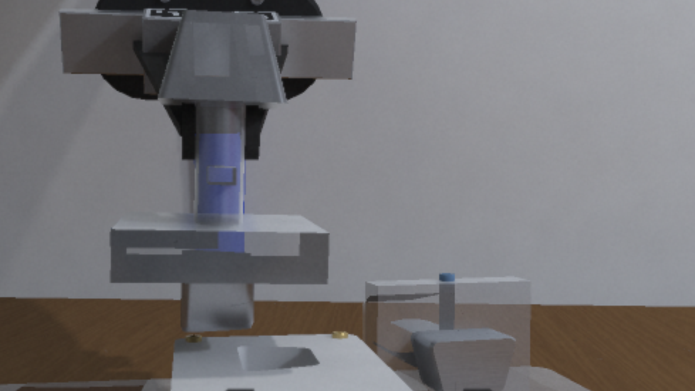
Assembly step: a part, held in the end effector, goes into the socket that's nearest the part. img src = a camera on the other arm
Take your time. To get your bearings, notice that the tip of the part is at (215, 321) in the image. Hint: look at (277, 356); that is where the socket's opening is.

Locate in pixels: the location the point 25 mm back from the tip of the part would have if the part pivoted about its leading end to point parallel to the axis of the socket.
(215, 231)
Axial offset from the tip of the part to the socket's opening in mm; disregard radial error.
7.8 mm
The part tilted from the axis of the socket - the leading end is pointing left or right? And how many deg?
1° left
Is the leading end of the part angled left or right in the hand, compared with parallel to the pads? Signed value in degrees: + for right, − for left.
-1
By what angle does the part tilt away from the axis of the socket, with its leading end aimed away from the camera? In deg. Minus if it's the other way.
1
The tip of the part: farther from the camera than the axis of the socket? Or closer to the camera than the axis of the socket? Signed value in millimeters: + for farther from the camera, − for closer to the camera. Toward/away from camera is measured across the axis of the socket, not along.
12.0
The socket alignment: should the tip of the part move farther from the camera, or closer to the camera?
Closer
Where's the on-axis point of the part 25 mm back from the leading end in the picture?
(218, 231)
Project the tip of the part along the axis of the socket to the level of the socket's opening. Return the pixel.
(216, 348)
